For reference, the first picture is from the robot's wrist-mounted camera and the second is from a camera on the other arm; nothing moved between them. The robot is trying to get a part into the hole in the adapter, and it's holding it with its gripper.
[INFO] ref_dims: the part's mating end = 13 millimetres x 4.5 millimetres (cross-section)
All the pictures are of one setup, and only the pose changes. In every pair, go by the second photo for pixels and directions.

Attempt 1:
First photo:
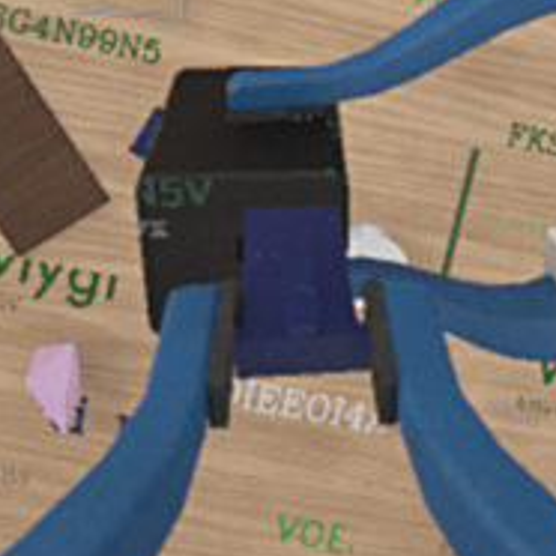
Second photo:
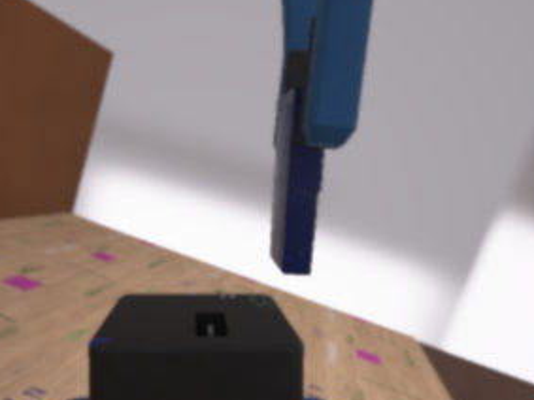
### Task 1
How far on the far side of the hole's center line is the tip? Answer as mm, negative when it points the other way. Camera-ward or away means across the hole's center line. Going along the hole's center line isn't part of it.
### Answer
-0.5
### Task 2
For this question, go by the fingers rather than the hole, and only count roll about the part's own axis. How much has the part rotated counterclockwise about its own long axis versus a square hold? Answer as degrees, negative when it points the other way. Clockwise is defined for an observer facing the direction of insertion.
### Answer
0.1
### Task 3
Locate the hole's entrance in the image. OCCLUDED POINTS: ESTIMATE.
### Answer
[210, 323]

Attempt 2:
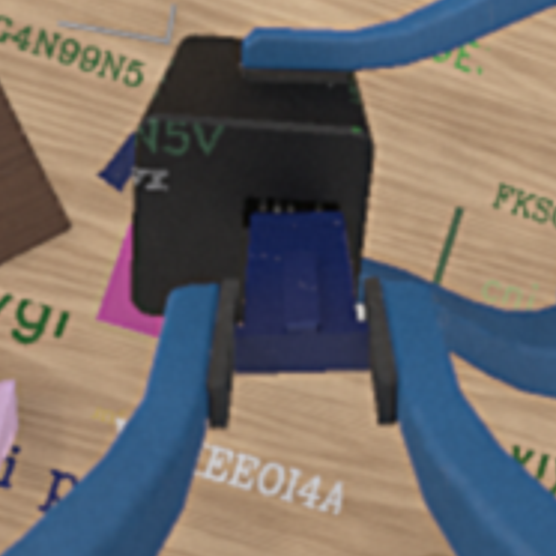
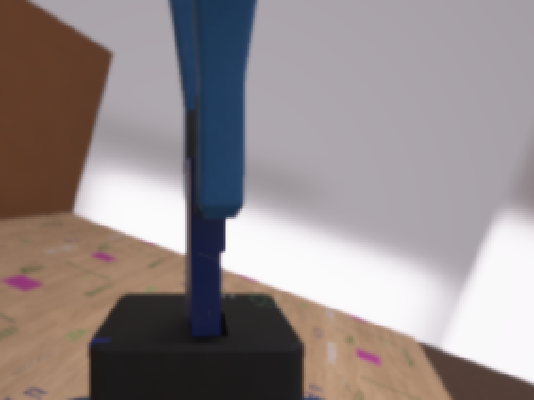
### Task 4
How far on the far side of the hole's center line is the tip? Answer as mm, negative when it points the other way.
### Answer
-1.1
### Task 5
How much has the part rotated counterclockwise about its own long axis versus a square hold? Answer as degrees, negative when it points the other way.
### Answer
0.0
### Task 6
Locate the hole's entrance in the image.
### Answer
[210, 323]

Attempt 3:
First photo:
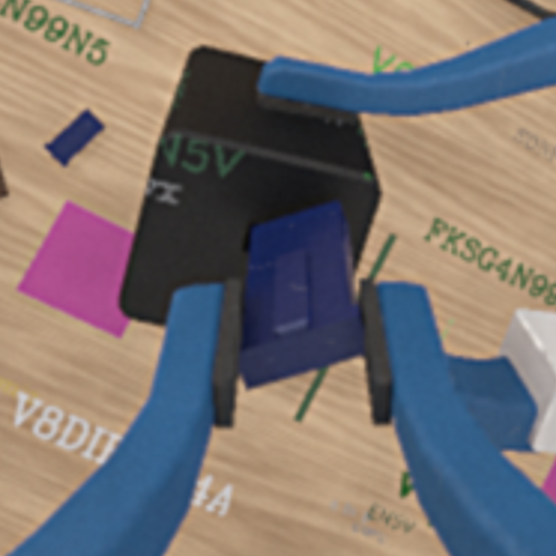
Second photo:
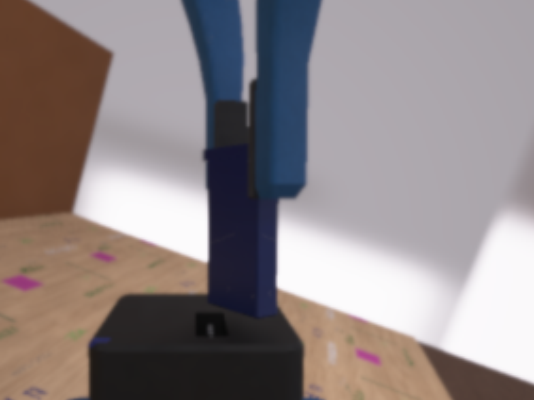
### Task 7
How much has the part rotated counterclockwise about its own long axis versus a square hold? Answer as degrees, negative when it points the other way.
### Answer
18.1
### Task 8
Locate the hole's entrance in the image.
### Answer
[210, 323]

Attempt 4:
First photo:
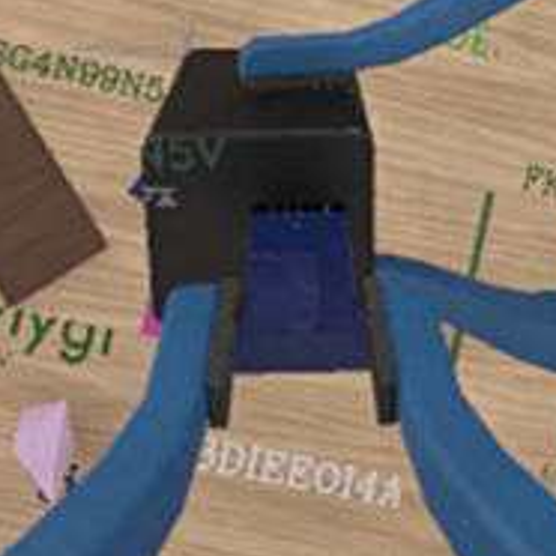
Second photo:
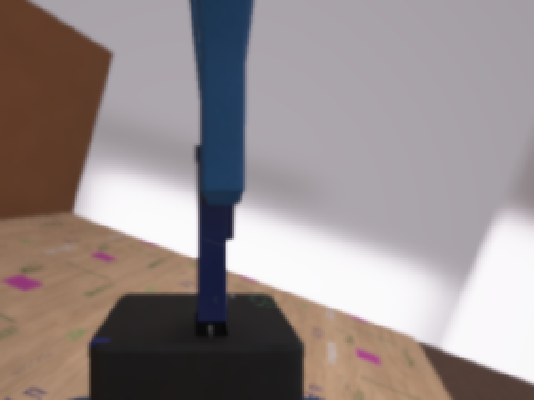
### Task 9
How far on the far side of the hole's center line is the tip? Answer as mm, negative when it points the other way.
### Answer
0.0
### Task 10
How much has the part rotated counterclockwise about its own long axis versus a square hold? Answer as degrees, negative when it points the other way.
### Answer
0.0
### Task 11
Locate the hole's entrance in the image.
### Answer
[210, 323]

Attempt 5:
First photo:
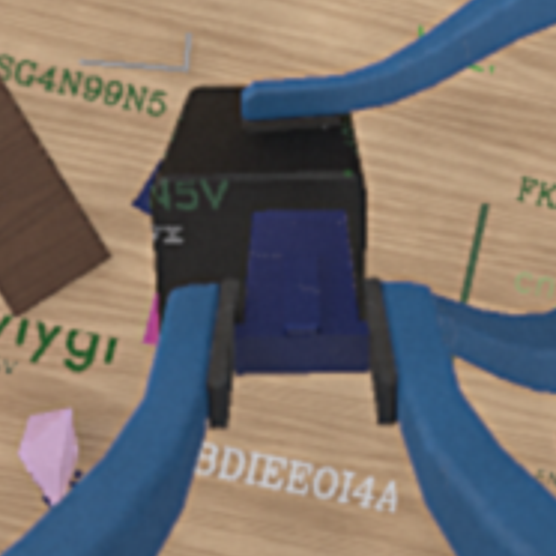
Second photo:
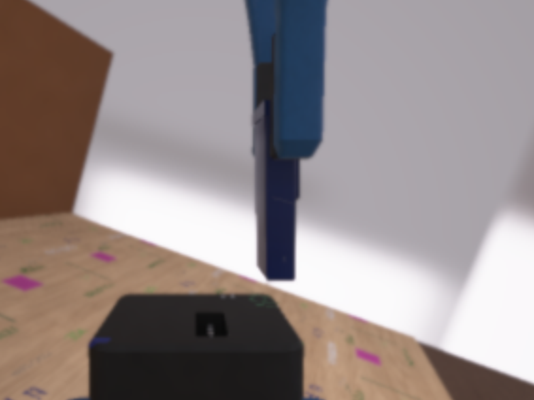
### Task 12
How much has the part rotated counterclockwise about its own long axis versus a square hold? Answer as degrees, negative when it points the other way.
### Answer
0.0
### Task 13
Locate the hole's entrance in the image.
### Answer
[210, 323]

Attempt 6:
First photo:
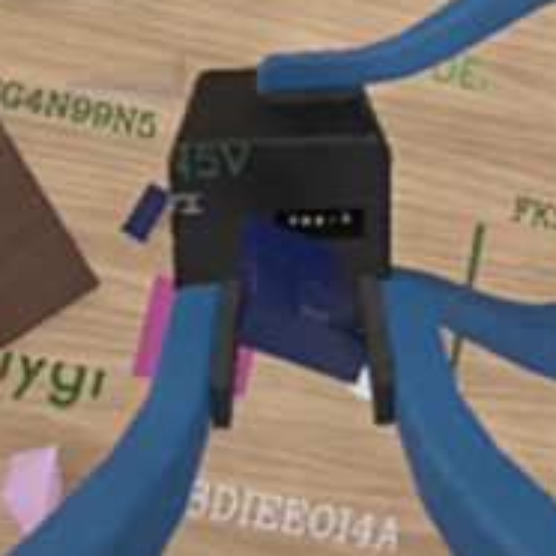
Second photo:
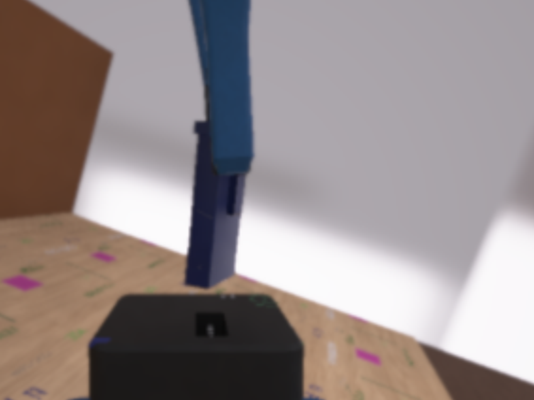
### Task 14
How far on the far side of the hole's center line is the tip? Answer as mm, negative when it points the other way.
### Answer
5.0
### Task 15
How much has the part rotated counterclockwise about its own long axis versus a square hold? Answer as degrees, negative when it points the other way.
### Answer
-24.0
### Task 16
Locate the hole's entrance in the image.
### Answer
[210, 323]
